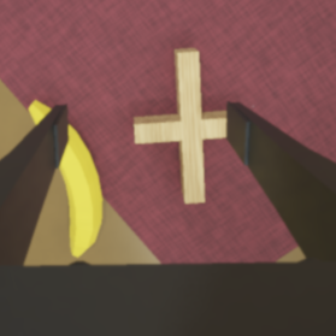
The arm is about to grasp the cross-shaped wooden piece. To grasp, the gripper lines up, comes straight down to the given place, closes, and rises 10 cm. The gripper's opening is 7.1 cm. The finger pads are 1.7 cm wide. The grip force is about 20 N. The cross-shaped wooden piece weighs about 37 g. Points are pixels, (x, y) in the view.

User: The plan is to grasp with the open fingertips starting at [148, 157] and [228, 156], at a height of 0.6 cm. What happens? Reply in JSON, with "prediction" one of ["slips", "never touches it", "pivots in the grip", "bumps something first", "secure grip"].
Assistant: {"prediction": "secure grip"}
